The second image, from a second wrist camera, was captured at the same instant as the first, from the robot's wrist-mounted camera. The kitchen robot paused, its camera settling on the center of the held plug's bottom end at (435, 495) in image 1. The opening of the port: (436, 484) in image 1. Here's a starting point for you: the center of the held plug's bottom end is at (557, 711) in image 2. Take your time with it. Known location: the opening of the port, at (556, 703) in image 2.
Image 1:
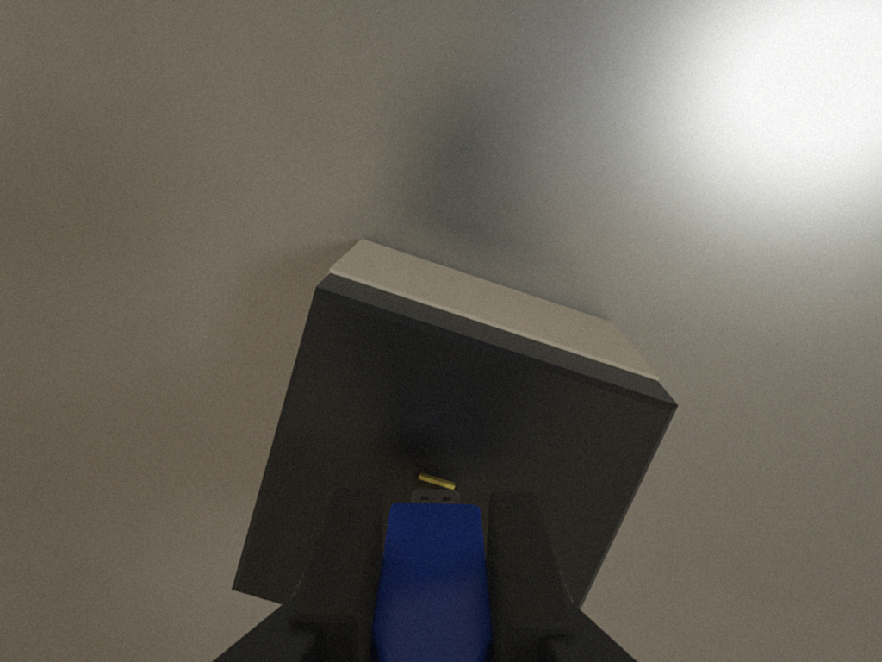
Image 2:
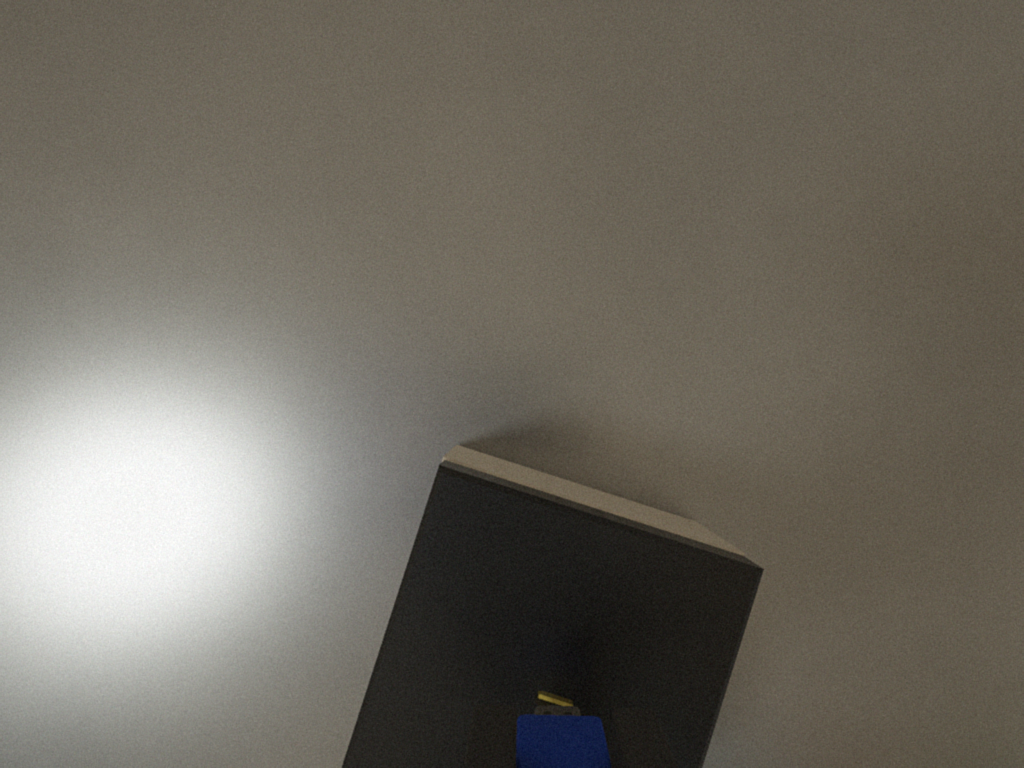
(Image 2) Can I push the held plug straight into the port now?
Not yet. Turn the held plug 17° clockwise, as seen from its back end. Then slide it straight in.
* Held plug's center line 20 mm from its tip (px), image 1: (433, 567)
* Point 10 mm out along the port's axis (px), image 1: (434, 516)
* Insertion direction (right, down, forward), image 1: [0.03, -0.28, 0.96]
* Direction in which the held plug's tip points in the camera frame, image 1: [0.01, -0.26, 0.96]
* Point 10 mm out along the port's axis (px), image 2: (559, 727)
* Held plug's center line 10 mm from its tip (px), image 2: (559, 738)
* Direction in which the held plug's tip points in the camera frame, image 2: [0.02, 0.00, 1.00]
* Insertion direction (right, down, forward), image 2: [-0.01, 0.02, 1.00]
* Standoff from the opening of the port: 3.6 mm
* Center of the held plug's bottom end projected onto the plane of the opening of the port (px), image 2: (555, 703)
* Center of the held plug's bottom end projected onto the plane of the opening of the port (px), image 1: (436, 484)
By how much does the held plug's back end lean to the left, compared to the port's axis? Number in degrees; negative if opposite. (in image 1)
-1
